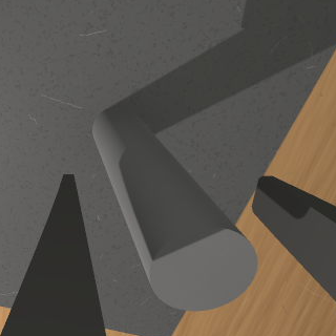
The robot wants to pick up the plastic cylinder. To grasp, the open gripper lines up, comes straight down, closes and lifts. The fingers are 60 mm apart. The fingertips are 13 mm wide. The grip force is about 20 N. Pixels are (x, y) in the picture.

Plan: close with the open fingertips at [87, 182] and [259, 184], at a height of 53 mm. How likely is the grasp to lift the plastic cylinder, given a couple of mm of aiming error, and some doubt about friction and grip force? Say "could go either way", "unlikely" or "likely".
likely
